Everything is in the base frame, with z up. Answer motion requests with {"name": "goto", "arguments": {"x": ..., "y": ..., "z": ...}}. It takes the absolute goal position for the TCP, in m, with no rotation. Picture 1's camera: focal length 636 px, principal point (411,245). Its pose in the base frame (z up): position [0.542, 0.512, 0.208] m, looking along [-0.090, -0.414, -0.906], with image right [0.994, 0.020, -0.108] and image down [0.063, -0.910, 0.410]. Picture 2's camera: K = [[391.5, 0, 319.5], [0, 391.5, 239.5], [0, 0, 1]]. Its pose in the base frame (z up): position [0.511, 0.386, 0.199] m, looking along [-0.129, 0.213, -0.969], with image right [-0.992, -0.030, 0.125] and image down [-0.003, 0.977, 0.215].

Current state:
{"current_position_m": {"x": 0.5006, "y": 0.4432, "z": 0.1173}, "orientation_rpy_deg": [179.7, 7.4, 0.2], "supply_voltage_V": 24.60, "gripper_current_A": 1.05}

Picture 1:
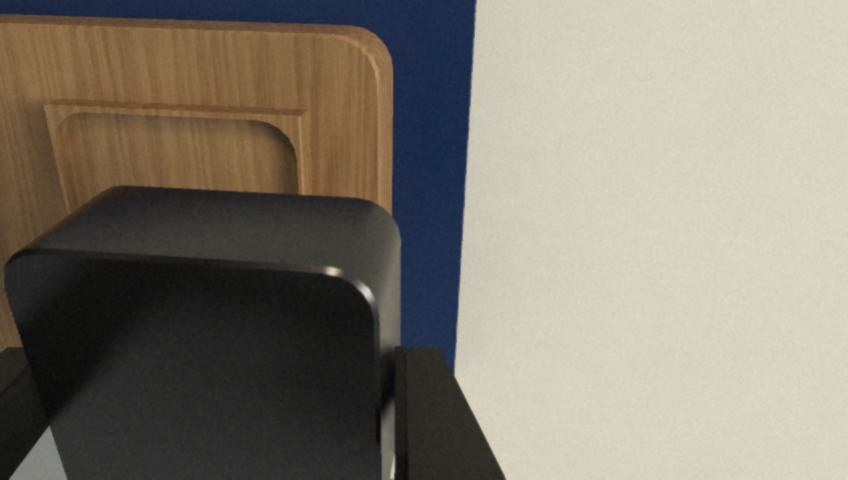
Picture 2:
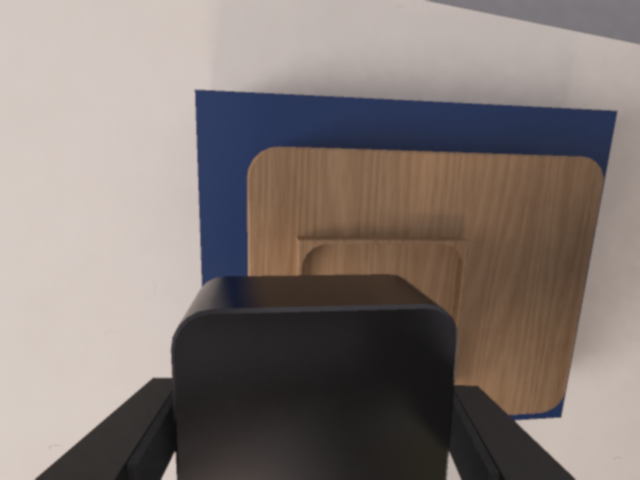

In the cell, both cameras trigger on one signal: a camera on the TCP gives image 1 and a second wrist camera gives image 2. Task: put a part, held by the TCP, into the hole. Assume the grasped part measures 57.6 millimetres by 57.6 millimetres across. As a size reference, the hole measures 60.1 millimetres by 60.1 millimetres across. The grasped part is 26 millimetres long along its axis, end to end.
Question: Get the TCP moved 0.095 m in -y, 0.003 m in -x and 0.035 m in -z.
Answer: {"name": "goto", "arguments": {"x": 0.4976, "y": 0.3482, "z": 0.0823}}
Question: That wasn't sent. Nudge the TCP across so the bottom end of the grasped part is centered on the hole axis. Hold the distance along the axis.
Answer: {"name": "goto", "arguments": {"x": 0.4696, "y": 0.4447, "z": 0.1173}}
